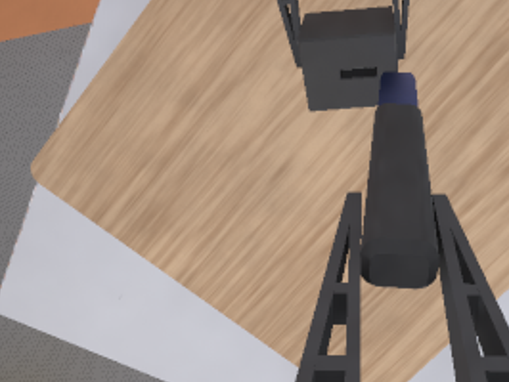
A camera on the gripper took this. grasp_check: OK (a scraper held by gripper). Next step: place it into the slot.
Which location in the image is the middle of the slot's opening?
(358, 73)
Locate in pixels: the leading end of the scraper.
(397, 73)
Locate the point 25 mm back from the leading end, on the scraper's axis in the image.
(397, 96)
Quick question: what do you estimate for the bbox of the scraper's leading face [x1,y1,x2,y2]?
[383, 71, 411, 75]
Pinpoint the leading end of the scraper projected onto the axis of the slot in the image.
(358, 80)
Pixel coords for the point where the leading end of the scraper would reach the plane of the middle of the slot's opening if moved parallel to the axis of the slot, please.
(396, 67)
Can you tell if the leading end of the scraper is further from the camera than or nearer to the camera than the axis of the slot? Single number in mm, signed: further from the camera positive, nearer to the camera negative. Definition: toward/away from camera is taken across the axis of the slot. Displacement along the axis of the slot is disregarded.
-1.9
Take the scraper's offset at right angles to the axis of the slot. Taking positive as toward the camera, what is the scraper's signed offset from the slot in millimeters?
+1.9 mm
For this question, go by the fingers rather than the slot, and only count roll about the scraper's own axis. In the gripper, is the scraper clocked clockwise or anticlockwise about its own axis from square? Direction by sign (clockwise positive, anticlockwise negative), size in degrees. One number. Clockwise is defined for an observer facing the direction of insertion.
0
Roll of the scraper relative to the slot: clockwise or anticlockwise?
Clockwise
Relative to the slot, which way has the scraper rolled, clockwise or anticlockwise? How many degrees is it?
Clockwise, 7 deg
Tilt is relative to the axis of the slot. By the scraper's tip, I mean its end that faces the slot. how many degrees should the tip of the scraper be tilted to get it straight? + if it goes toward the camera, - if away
+8°
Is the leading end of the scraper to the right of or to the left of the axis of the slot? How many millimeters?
Right, 16.0 mm
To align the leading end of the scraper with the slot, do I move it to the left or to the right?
Left
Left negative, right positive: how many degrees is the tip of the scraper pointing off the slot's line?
3°
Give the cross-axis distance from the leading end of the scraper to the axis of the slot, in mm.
16.1 mm
